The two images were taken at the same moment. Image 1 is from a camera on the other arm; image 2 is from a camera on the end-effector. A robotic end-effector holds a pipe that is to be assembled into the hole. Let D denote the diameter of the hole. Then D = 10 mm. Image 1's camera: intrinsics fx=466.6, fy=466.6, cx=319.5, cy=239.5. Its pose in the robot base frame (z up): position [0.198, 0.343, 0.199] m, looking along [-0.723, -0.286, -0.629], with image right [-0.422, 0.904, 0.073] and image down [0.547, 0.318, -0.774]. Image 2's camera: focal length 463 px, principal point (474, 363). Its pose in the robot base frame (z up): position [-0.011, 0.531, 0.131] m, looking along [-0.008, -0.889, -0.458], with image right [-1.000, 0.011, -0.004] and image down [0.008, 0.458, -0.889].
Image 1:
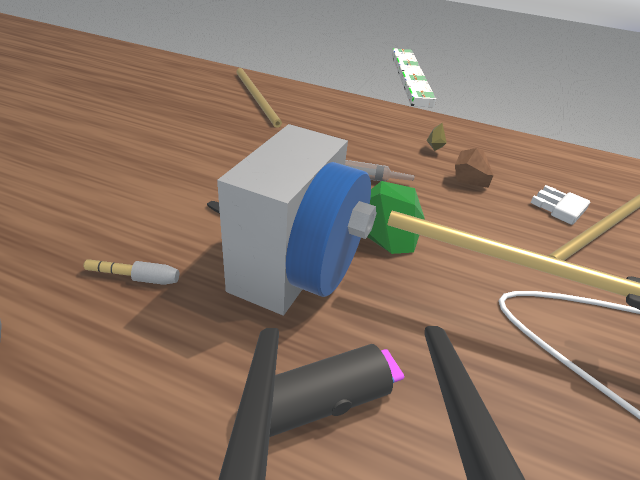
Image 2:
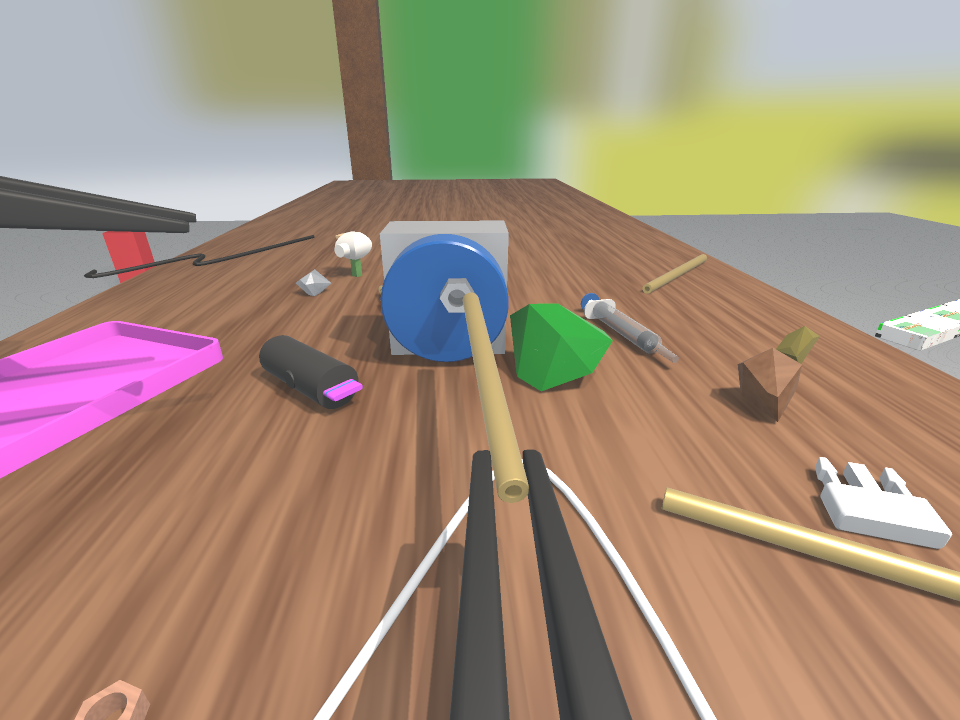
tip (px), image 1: (389, 217)
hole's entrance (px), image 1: (370, 222)
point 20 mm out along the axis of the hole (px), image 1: (405, 234)
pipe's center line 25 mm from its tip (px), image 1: (434, 231)
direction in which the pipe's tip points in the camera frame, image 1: [-0.93, -0.30, 0.21]
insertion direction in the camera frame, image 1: [-0.90, -0.32, 0.29]
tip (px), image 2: (470, 300)
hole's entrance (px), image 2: (457, 298)
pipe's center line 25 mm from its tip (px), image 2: (474, 319)
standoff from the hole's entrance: 8.4 mm
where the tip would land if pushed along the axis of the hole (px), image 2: (470, 294)
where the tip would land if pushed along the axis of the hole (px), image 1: (375, 213)
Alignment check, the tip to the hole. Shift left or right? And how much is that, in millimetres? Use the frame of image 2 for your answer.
left, 7.2 mm
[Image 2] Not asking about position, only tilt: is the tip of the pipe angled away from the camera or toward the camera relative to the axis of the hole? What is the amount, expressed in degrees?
toward, 1 degree
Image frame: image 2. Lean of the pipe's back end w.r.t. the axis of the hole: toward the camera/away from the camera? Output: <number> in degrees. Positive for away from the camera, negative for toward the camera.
1
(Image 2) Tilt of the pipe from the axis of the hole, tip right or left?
left
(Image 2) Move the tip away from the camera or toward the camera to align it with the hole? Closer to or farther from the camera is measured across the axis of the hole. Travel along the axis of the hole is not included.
away
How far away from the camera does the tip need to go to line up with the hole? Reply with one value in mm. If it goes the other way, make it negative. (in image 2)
2.2
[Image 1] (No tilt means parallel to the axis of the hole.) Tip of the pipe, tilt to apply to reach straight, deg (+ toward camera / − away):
-5°
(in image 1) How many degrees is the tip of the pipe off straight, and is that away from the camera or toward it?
5°, toward the camera
